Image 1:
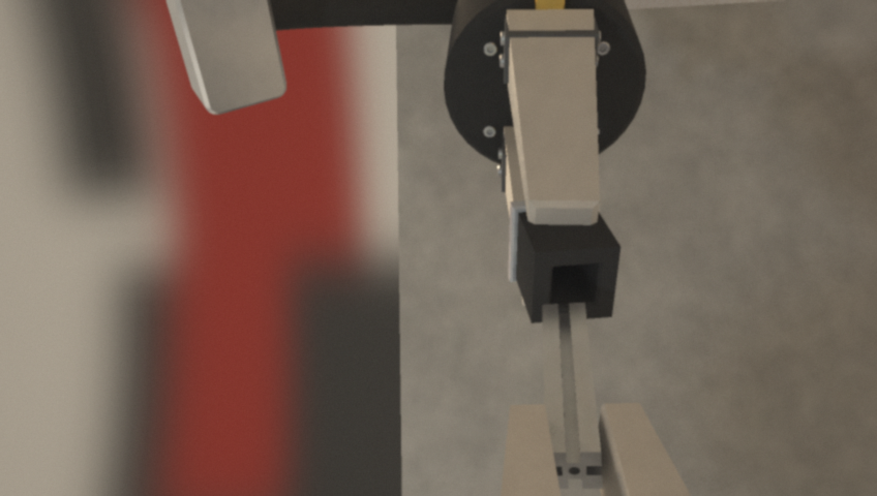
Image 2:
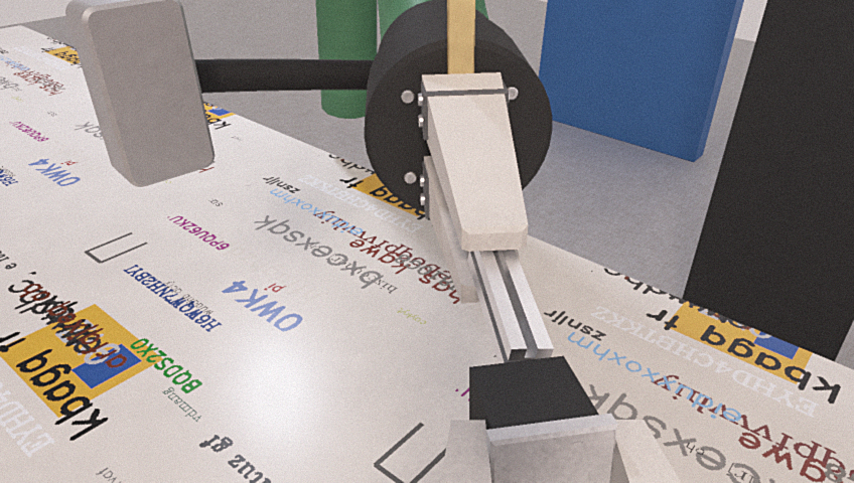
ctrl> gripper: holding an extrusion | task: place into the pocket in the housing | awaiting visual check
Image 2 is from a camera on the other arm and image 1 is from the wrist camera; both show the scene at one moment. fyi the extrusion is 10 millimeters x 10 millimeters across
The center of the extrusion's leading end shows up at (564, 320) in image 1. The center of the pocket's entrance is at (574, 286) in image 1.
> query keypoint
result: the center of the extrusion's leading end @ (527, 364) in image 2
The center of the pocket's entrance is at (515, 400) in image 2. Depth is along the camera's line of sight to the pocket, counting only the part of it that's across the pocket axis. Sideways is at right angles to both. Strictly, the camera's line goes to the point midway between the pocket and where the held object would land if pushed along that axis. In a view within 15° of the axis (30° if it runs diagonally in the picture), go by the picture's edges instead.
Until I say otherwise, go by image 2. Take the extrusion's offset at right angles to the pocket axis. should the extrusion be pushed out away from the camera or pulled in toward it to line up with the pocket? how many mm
pushed out away from the camera, 2 mm
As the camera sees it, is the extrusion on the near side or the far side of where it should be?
the near side
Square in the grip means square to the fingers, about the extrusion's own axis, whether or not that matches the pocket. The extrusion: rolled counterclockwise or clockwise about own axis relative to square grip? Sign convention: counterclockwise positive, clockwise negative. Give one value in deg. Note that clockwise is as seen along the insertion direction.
7
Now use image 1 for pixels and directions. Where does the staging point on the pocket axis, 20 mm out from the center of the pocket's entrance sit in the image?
(598, 335)
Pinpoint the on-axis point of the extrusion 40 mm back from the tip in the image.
(572, 448)
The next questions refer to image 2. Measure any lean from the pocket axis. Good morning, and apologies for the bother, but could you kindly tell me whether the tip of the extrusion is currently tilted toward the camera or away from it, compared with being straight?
Away
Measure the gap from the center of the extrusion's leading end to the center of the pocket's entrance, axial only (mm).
7 mm
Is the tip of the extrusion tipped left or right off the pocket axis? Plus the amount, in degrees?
left, 6 degrees
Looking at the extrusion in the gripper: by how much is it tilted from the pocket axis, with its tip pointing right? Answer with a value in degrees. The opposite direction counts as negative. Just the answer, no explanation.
-6
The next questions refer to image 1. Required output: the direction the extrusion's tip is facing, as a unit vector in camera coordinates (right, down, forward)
[0.12, -0.53, 0.84]
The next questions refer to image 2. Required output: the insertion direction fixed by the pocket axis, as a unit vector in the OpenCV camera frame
[0.16, 0.41, -0.90]
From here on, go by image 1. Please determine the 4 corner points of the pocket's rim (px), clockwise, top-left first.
(553, 267), (599, 264), (595, 303), (550, 306)
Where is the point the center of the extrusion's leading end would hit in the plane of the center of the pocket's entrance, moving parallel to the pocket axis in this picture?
(557, 303)
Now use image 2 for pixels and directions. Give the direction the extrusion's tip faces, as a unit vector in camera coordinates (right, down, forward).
[0.13, 0.59, -0.80]
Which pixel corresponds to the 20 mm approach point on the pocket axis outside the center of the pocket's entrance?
(493, 350)
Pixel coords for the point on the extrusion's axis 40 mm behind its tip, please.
(491, 258)
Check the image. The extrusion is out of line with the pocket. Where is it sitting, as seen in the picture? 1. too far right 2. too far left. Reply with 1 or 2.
1
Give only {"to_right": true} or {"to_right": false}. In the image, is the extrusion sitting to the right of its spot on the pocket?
{"to_right": true}
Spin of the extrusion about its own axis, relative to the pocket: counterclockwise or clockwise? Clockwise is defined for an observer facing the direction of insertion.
counterclockwise
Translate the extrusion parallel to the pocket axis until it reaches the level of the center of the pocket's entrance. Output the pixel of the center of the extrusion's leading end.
(537, 383)
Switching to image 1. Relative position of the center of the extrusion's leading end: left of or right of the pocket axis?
left
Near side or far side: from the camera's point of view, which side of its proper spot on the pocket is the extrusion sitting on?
Far side
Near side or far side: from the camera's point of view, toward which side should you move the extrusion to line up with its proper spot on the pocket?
Near side
